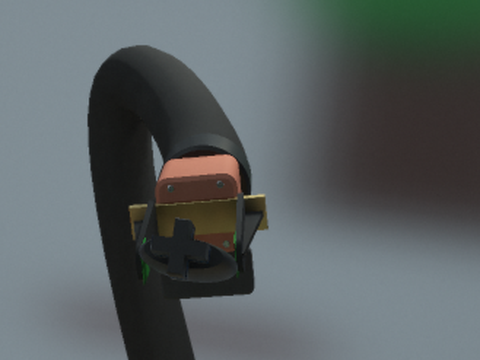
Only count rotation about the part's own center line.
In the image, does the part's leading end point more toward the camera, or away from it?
toward
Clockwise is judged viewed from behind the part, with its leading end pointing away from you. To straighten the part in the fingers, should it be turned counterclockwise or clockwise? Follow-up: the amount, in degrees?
clockwise, 13°
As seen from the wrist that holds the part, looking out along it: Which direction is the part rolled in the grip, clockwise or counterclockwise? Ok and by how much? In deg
counterclockwise, 13°
